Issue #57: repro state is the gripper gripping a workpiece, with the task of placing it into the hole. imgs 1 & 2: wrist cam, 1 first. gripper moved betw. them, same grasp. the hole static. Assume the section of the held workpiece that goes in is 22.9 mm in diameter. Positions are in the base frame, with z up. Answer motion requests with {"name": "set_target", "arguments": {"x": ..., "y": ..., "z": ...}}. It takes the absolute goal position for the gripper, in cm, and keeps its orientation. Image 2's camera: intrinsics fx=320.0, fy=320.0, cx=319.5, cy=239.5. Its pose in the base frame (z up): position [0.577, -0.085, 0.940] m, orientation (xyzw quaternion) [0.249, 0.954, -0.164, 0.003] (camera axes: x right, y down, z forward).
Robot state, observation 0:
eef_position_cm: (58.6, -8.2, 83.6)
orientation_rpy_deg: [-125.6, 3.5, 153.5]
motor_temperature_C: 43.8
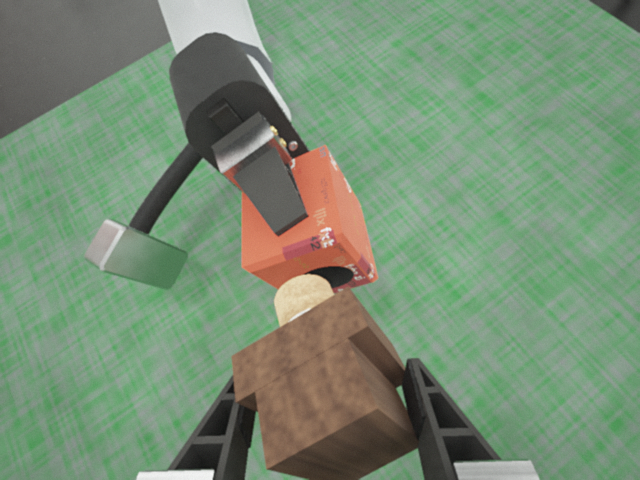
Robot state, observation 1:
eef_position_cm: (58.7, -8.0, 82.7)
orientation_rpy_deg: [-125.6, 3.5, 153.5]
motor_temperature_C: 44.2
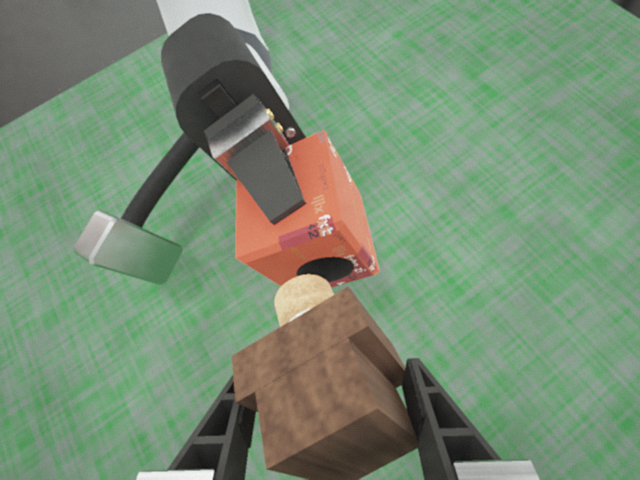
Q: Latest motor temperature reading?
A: 44.2 C

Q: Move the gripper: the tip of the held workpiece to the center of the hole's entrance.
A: {"name": "set_target", "arguments": {"x": 57.4, "y": -8.7, "z": 81.4}}

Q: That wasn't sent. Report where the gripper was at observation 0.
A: (58.6, -8.2, 83.6)

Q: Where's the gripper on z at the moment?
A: 82.7
